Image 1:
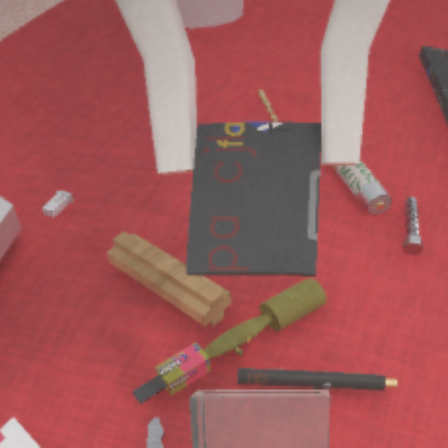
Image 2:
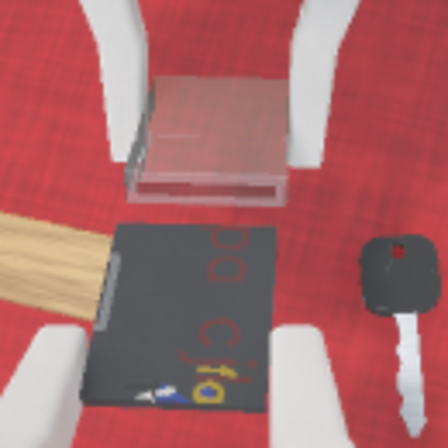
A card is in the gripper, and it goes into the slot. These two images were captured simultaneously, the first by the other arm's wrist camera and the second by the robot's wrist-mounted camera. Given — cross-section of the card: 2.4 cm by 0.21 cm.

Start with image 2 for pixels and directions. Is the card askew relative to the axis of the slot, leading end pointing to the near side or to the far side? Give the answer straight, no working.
near side

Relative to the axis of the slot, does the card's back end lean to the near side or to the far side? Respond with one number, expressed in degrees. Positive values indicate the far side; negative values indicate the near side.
12.6

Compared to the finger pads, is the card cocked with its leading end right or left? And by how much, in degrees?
2.9° right

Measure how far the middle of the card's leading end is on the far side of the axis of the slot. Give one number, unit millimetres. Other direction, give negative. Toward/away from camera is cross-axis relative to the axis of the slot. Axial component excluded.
-7

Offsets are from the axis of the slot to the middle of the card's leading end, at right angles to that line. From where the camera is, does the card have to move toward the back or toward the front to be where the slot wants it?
back
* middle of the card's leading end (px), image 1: (250, 274)
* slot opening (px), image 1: (260, 392)
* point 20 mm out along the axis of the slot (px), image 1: (259, 294)
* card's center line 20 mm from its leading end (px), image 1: (256, 176)
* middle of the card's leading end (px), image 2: (197, 228)
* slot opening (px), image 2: (205, 190)
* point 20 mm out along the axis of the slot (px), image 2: (195, 253)
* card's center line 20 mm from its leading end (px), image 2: (182, 332)
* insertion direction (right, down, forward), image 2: [0.02, -0.63, 0.78]
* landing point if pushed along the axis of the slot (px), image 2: (209, 153)
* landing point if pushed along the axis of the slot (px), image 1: (252, 400)
